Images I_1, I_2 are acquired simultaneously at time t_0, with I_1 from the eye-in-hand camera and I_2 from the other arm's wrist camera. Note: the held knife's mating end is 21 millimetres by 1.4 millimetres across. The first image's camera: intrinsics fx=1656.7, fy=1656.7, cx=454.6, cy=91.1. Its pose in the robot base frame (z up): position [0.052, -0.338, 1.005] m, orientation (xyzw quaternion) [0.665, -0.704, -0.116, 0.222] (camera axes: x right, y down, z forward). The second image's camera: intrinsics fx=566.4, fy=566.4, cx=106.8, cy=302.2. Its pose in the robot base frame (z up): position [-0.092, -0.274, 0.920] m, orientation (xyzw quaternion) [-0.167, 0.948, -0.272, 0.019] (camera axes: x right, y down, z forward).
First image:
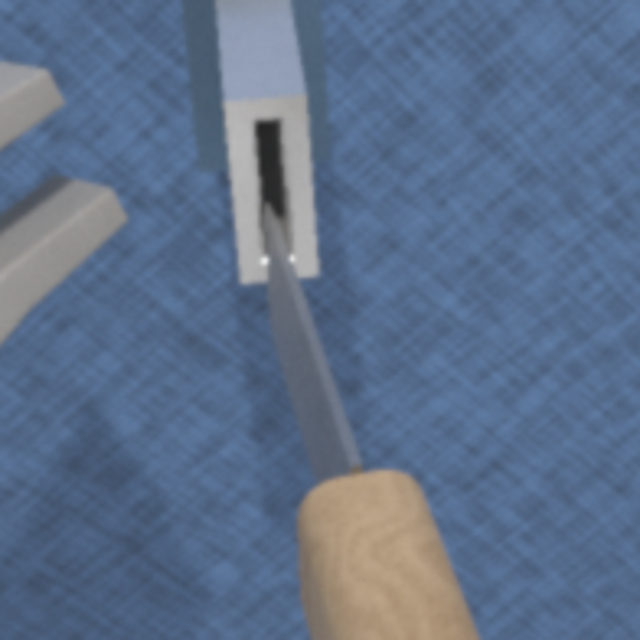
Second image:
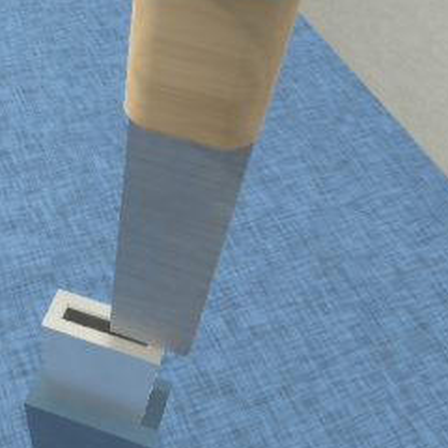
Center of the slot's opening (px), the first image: (272, 191)
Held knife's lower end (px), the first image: (269, 261)
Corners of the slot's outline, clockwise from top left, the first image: (254, 124), (280, 121), (290, 256), (265, 259)
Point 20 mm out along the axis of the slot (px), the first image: (281, 266)
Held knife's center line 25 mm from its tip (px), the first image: (298, 352)
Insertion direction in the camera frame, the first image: [-0.16, -0.46, 0.87]
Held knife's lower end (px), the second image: (148, 342)
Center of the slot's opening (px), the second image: (106, 325)
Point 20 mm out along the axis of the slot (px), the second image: (111, 282)
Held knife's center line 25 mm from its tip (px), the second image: (161, 278)
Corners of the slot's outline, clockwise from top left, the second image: (67, 305), (152, 333), (148, 345), (61, 317)
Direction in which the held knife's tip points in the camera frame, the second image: [-0.05, 0.61, 0.79]
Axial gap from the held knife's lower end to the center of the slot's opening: 0.7 mm
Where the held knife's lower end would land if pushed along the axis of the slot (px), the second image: (148, 344)
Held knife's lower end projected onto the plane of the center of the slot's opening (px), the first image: (268, 258)

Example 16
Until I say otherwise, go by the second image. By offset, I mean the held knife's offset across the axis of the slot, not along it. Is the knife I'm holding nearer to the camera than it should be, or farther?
It's nearer than it should be.

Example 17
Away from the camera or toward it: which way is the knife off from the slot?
toward

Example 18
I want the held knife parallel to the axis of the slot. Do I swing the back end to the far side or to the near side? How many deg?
6° to the near side

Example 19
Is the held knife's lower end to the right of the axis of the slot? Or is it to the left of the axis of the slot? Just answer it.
Right

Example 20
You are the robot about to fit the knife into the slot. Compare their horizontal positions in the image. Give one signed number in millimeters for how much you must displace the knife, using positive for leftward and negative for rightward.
+11.2 mm

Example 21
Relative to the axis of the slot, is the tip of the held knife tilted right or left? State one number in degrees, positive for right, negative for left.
+1

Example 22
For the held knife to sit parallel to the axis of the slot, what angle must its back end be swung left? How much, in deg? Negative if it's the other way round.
-1
